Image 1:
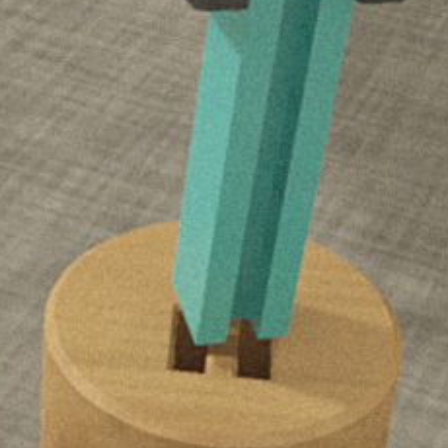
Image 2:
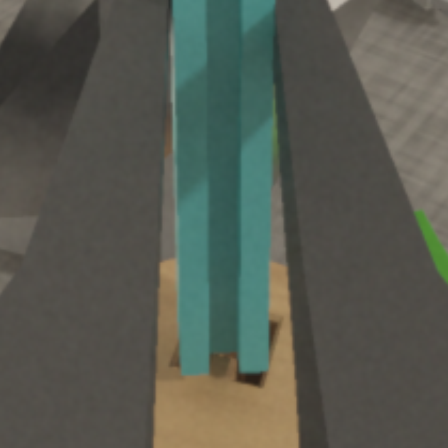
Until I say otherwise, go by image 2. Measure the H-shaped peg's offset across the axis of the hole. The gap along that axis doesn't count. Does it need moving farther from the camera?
Yes.

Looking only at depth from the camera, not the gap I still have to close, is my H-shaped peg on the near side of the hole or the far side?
It's on the near side.

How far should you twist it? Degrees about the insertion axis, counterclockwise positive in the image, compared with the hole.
-19

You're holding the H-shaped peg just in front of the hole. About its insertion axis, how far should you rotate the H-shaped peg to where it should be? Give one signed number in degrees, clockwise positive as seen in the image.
+19°

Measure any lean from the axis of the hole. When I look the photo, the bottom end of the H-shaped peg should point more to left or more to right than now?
left

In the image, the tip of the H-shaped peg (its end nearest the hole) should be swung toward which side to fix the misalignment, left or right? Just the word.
left

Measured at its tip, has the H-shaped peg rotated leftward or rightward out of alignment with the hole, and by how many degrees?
Rightward, 2°

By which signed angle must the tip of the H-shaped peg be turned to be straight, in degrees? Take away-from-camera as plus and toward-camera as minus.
+5°

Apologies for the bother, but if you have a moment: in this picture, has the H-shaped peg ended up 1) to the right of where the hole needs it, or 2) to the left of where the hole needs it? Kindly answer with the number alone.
2

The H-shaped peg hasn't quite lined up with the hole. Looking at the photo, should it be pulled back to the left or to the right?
It should be pulled back to the right.
